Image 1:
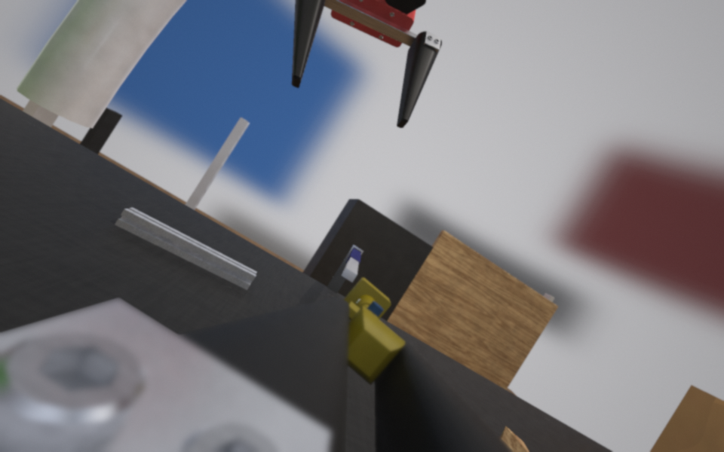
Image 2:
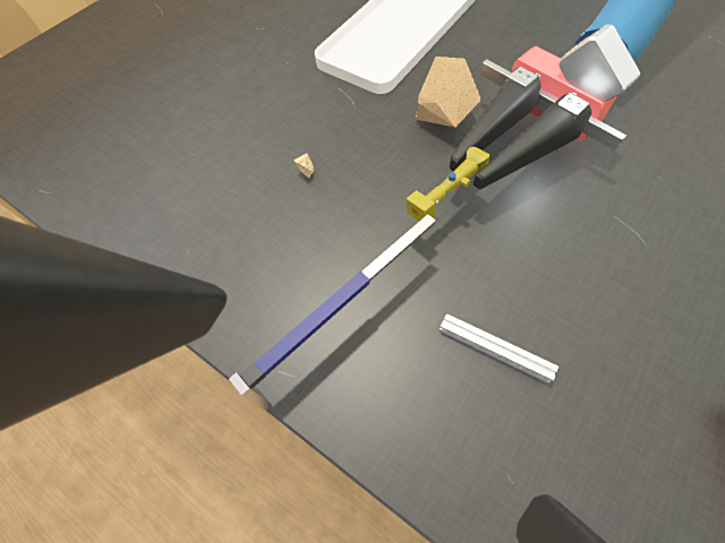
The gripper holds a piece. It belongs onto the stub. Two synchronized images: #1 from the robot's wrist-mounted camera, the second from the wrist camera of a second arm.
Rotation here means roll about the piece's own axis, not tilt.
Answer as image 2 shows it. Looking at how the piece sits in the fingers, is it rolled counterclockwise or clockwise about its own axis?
counterclockwise
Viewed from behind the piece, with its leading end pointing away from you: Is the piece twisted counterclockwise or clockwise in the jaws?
clockwise
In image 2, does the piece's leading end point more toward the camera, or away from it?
toward
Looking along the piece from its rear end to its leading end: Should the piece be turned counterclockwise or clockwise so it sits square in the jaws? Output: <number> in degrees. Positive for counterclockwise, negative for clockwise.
8
